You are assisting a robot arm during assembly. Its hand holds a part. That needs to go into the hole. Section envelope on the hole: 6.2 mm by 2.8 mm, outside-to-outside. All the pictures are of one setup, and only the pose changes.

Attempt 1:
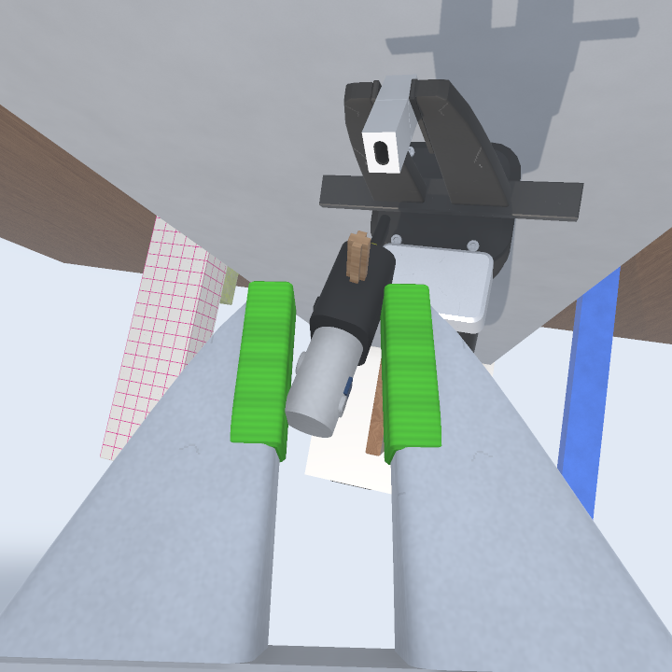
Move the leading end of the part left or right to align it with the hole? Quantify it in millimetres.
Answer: left, 5.9 mm

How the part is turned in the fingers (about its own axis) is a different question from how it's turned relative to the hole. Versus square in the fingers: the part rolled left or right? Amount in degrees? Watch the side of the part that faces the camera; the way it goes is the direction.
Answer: 0.0°

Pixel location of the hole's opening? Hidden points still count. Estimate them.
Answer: [381, 153]

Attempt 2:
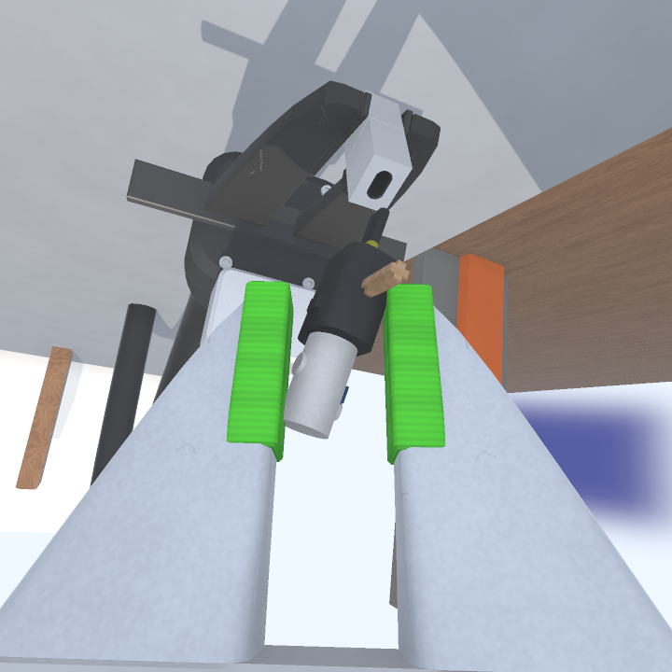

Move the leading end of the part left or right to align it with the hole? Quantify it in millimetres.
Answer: right, 0.7 mm

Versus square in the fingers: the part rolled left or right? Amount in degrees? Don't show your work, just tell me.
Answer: right, 26.8°

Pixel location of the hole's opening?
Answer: [379, 185]

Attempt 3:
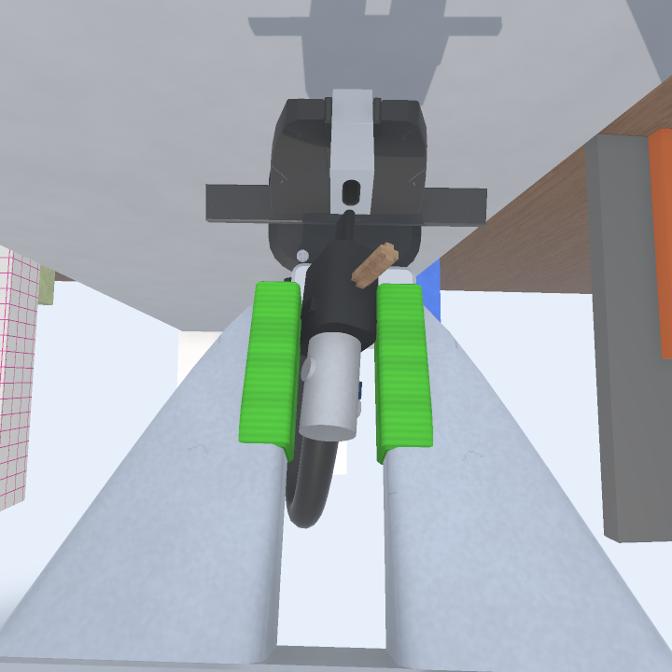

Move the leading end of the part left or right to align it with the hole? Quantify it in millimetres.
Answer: right, 1.0 mm

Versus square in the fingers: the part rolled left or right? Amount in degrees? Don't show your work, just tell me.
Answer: right, 27.4°

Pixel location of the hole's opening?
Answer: [351, 193]

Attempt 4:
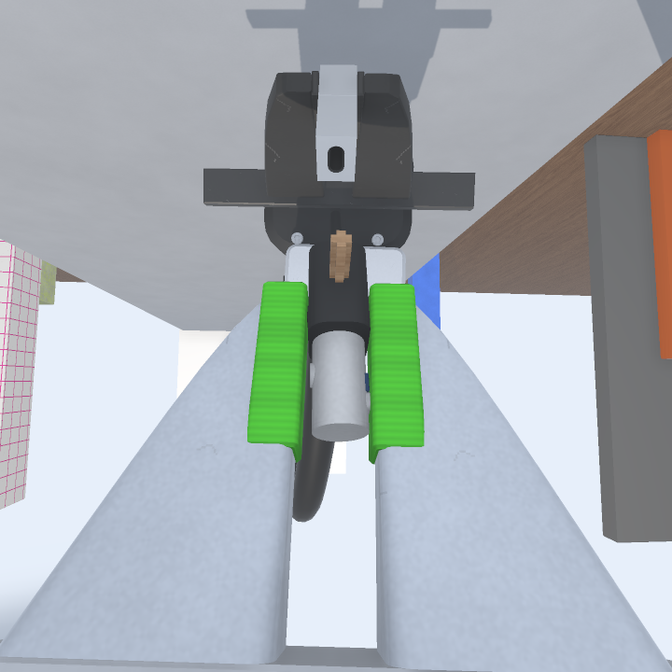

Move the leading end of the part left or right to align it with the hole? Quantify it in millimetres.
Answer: left, 0.2 mm

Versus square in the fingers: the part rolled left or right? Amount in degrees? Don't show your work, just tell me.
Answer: right, 1.6°

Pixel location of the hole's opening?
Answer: [336, 159]

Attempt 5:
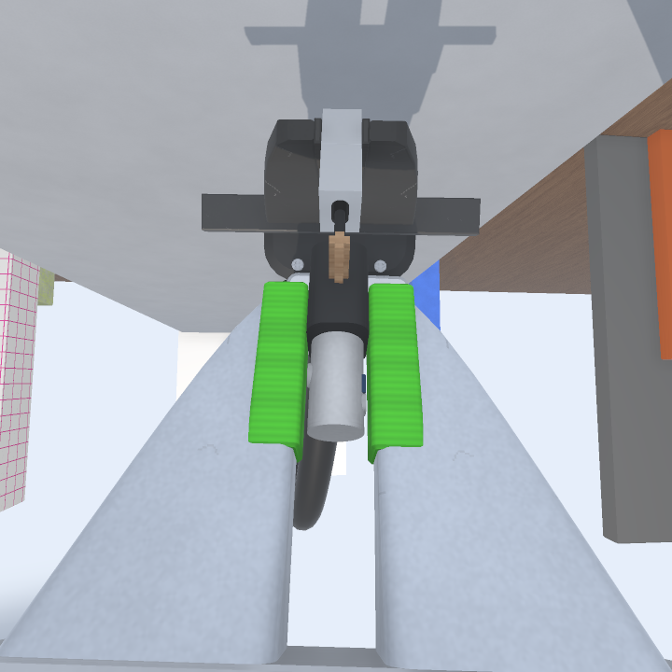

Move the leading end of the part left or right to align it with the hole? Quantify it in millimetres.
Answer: 0.0 mm

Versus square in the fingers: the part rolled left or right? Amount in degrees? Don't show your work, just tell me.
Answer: 0.0°

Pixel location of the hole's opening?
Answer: [340, 212]

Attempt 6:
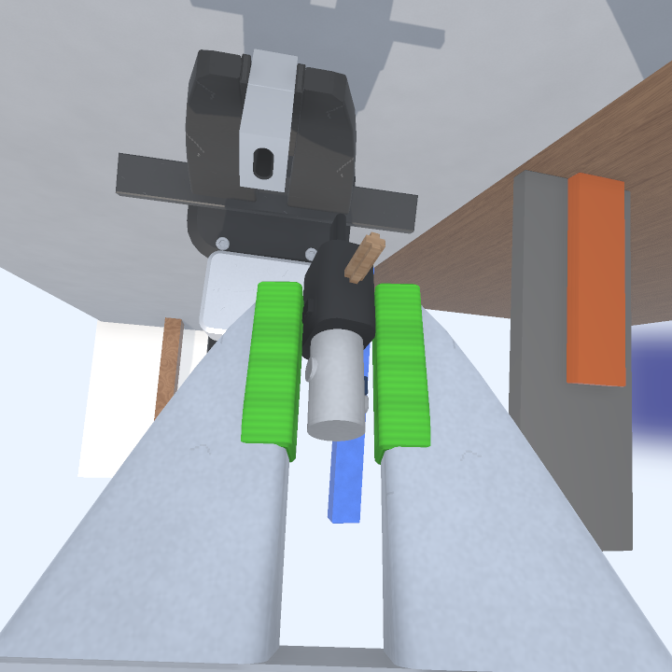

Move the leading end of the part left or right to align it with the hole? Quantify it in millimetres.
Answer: left, 14.4 mm

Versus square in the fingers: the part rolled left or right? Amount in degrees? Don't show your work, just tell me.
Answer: right, 20.3°

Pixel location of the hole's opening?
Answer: [263, 164]

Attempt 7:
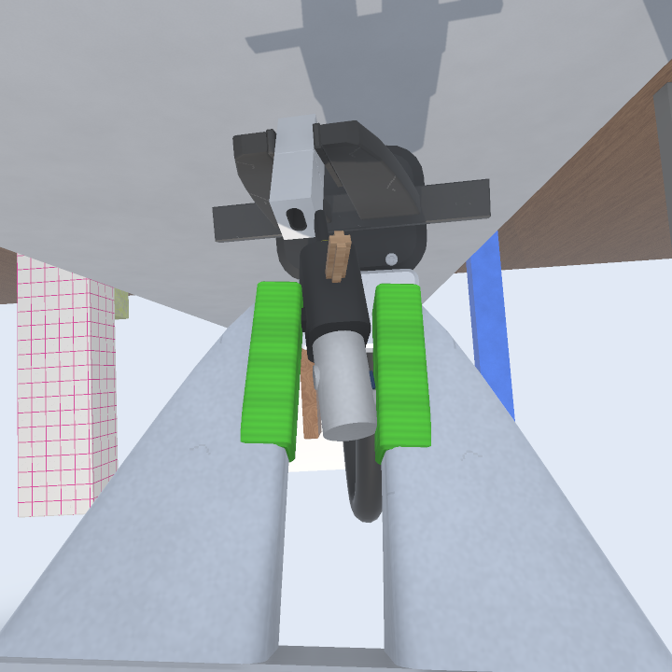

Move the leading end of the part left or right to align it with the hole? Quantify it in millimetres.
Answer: left, 4.5 mm

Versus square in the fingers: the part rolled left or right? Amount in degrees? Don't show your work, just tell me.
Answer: right, 4.8°

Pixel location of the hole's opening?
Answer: [296, 219]

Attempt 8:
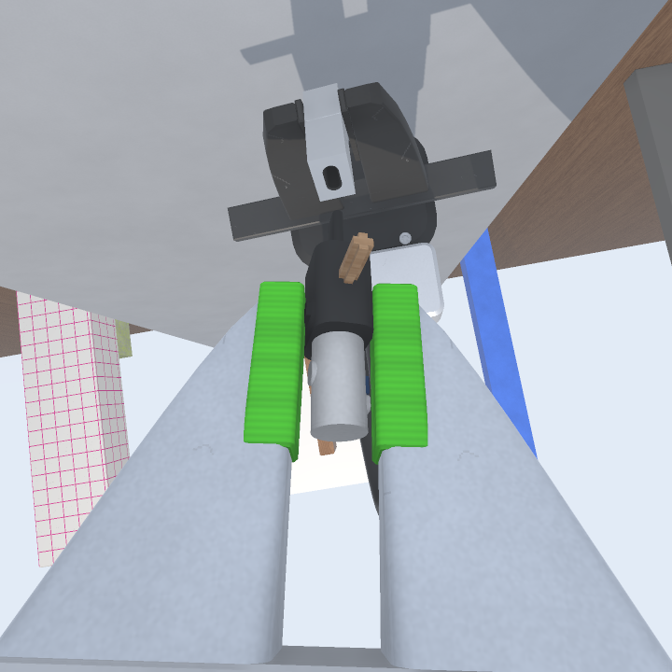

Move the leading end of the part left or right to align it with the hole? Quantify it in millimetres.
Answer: right, 0.2 mm

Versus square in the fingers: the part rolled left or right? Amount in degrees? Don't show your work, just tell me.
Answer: right, 13.5°

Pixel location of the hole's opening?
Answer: [332, 178]
